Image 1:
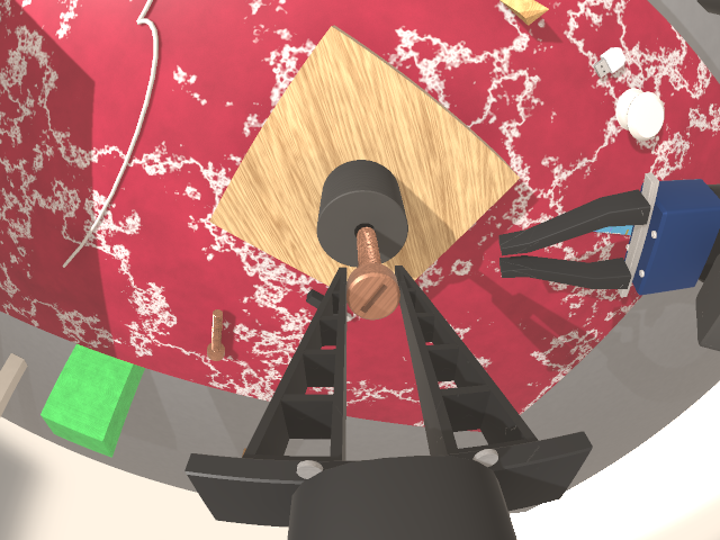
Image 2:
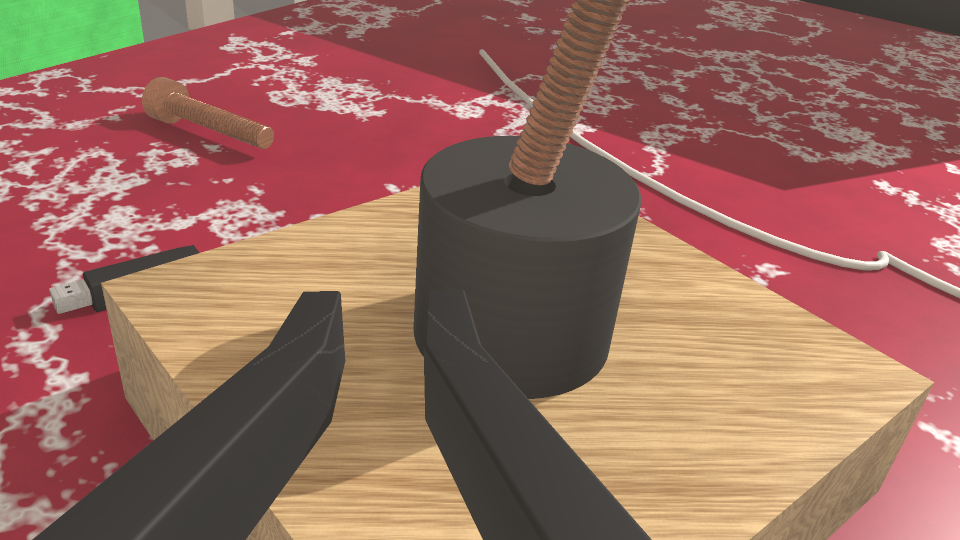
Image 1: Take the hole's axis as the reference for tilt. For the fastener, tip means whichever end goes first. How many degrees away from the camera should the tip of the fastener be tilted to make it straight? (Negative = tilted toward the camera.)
-13.7°
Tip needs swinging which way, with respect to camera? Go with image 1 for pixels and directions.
Toward the camera.
